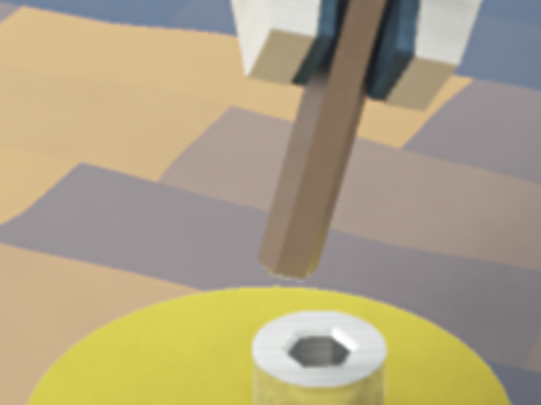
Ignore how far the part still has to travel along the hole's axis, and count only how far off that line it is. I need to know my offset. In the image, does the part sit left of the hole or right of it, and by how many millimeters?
Left of it, 3.2 mm
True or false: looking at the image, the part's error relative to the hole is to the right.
False
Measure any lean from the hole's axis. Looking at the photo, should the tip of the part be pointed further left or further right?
It should be pointed further right.
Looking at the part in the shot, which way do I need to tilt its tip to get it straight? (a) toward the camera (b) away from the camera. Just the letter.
b
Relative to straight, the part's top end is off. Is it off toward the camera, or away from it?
away
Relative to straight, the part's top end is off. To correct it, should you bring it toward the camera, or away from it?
toward
